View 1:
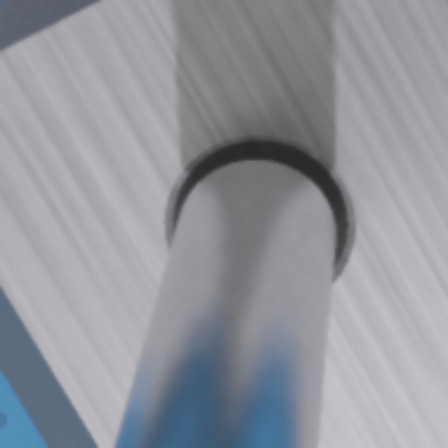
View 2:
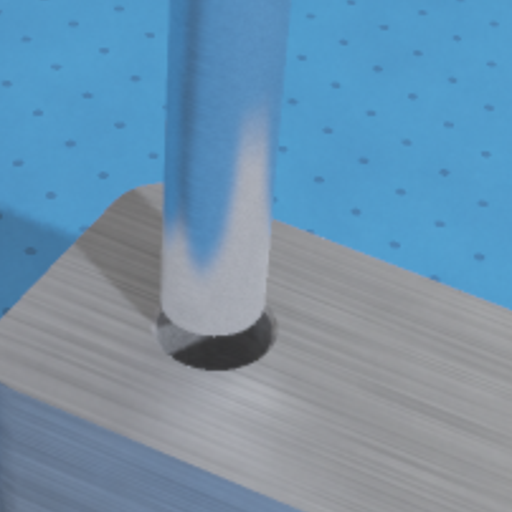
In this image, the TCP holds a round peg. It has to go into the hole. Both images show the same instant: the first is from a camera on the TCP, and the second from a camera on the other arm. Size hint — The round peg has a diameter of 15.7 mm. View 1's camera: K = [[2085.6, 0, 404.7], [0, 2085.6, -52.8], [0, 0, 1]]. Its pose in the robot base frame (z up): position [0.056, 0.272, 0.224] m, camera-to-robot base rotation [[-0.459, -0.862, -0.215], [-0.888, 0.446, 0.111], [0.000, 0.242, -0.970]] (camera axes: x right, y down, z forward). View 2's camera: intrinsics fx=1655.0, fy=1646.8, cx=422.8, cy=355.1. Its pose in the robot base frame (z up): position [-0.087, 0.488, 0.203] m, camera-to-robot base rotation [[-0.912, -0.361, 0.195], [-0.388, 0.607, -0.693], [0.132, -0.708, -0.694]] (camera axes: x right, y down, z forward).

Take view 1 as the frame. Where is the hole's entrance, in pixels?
[260, 226]

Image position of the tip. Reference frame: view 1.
[256, 235]

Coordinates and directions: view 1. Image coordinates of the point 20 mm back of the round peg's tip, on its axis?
[241, 318]

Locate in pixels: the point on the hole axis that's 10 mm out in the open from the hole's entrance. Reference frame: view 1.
[253, 264]

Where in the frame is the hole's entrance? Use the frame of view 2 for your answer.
[214, 325]

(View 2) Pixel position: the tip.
[212, 300]

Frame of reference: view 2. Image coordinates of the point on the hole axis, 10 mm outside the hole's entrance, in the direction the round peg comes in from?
[217, 277]

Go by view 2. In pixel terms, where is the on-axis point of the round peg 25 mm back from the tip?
[220, 171]

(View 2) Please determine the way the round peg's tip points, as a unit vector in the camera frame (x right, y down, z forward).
[-0.13, 0.71, 0.69]

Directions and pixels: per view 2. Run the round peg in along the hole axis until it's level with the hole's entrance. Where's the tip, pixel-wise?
[211, 322]

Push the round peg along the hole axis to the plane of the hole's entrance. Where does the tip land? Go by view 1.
[260, 217]

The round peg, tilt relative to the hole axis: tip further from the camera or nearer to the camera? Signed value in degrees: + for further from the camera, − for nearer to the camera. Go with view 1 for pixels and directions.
0.0

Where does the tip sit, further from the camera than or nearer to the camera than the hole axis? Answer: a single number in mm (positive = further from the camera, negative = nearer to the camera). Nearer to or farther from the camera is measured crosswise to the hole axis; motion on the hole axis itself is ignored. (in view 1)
-1

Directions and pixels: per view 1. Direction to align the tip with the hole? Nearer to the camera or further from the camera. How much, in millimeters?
1 mm further
